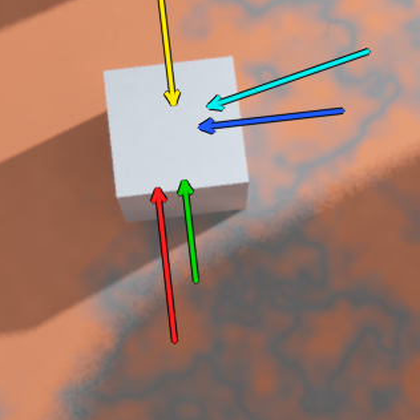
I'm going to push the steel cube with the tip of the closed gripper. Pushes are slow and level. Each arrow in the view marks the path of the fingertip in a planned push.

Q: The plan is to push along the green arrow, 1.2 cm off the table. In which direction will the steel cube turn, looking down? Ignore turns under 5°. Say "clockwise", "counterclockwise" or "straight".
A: straight

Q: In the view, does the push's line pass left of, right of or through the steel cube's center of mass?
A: Through it

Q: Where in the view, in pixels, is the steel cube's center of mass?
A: [177, 142]

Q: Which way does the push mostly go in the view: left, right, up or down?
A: up

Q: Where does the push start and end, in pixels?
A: From [196, 281] to [184, 182]
